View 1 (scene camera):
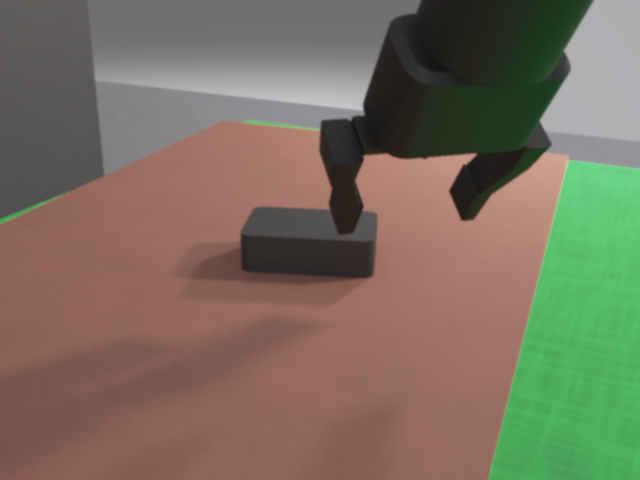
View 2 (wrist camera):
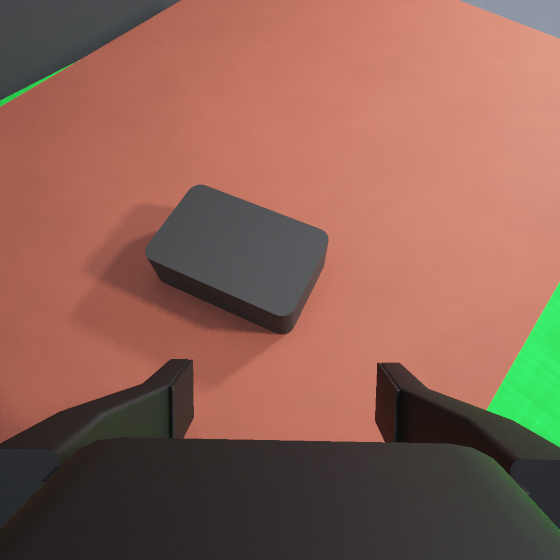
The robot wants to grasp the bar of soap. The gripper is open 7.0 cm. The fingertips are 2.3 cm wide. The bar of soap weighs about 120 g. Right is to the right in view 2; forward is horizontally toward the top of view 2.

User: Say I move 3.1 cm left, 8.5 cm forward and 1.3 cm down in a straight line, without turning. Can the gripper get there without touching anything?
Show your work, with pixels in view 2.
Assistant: Path of the gripper's tip: [284, 390] to [223, 229]
Height above the table: 6.5 cm to 5.1 cm
Nothing is in the way.
Answer: Yes.
